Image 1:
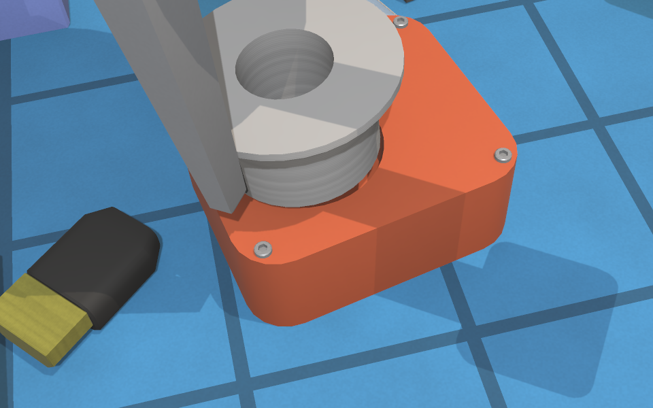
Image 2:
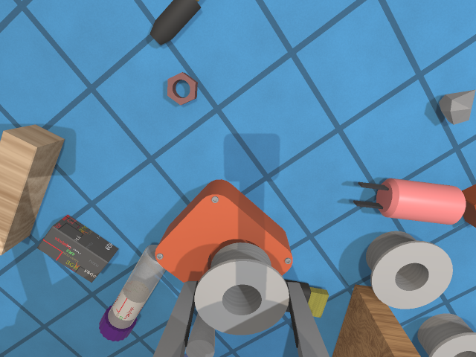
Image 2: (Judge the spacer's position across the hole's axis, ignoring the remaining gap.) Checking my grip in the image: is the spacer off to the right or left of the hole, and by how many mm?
Right, 2.3 mm
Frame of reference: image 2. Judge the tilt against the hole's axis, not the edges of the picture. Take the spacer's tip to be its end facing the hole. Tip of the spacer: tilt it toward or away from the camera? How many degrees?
Away, 3°
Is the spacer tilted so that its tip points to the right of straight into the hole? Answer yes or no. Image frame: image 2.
no
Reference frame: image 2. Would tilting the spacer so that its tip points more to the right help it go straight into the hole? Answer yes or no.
yes
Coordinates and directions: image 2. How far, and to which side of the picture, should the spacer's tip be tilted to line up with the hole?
2° to the right
